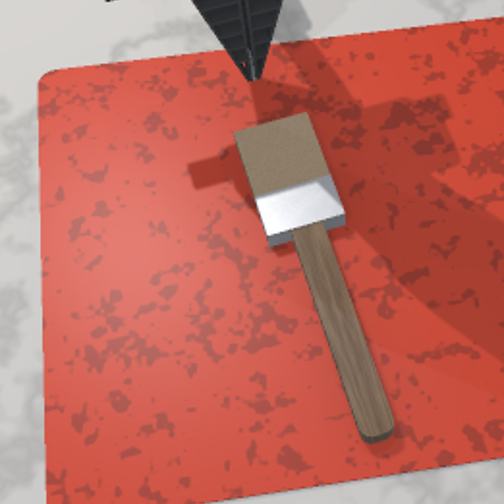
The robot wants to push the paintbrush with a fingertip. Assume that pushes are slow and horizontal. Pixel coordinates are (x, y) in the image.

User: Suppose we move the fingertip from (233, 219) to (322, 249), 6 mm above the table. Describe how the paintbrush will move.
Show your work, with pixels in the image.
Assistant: In the image, it goes mostly right.
The center of mass is at (311, 241).
The push's line passes through the center of mass.
Pushing right, through the center of mass, slides it with almost no turn.
Answer: It slides along with almost no turn.
